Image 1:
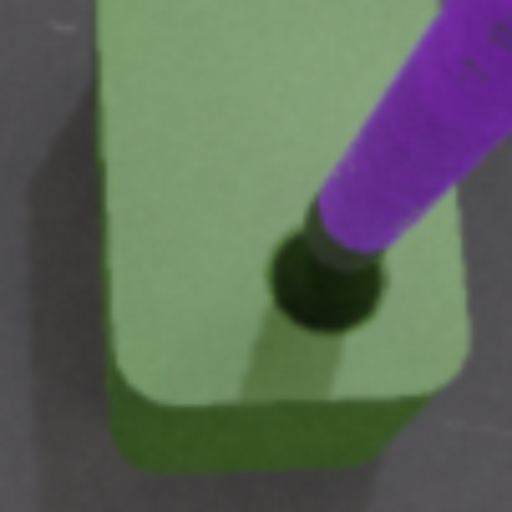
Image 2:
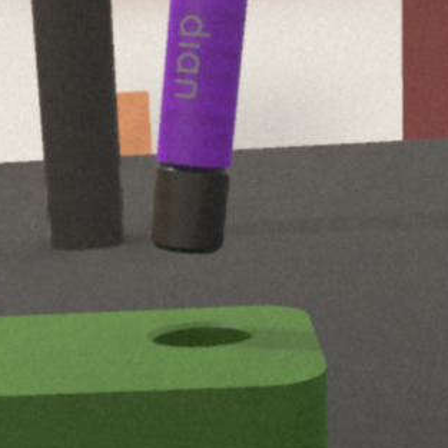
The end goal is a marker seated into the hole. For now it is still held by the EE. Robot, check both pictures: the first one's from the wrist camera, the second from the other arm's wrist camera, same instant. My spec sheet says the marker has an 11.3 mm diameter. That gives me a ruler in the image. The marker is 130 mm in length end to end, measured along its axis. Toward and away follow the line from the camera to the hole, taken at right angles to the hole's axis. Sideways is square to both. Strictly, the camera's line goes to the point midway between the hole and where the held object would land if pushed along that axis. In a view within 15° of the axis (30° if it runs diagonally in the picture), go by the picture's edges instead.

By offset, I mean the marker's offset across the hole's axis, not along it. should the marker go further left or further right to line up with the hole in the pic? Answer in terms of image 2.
further right
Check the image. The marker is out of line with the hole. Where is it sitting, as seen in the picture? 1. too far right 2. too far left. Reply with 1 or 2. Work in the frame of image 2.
2
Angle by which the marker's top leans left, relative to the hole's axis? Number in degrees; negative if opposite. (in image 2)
-8
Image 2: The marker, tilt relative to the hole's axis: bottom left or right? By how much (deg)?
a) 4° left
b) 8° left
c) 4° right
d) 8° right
b
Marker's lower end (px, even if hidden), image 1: x=346, y=228
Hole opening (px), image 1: x=327, y=277
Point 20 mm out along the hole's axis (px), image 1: x=353, y=222
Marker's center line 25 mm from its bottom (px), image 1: x=390, y=176
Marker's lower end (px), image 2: x=185, y=248
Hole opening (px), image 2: x=201, y=333
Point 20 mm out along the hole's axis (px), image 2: x=195, y=205
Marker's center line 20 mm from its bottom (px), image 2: x=197, y=116
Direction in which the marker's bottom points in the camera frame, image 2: [-0.09, 0.97, 0.22]
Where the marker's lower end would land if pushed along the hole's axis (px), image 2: x=190, y=333
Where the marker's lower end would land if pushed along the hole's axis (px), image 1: x=329, y=264
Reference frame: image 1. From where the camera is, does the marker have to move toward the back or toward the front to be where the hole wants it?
front
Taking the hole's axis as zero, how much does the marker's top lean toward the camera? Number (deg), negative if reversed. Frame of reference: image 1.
7
